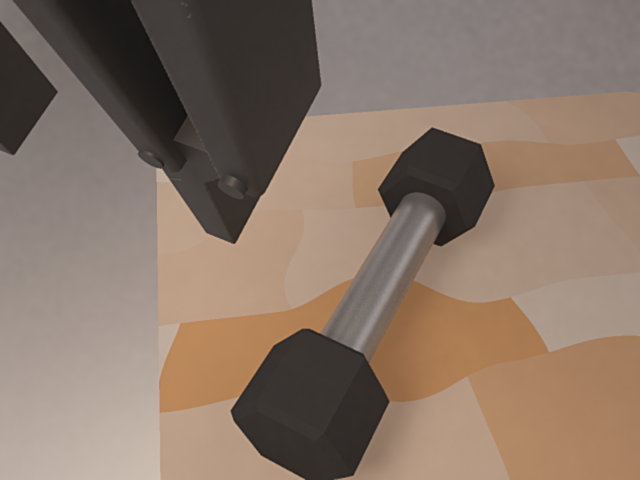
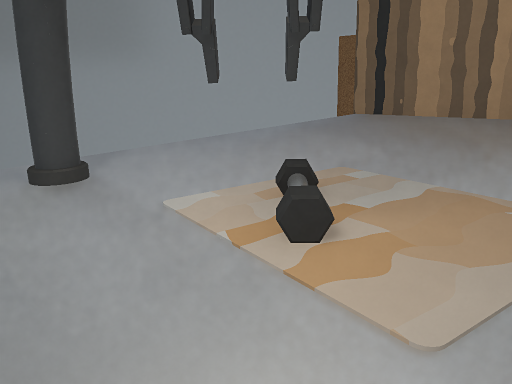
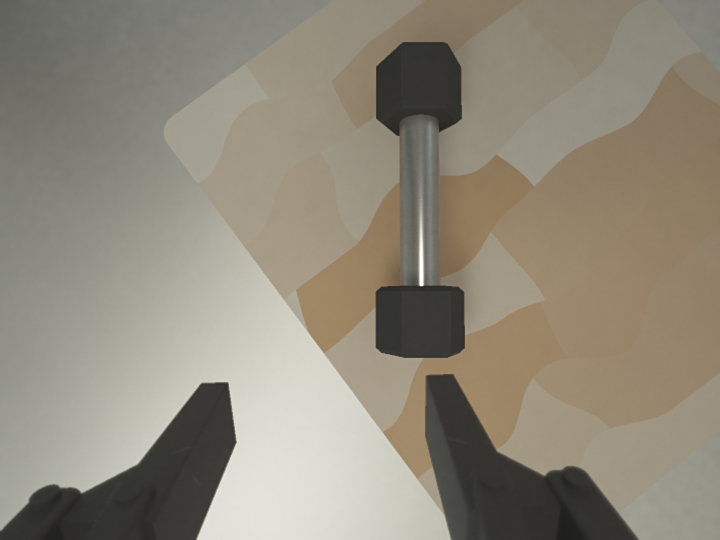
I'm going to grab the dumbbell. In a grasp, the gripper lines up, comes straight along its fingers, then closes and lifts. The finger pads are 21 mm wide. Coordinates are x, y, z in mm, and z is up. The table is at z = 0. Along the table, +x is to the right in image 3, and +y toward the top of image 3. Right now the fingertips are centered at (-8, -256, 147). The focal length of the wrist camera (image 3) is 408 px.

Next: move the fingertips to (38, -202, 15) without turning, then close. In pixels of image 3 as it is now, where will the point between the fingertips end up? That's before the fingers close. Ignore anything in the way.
(420, 263)

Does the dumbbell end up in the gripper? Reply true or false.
true
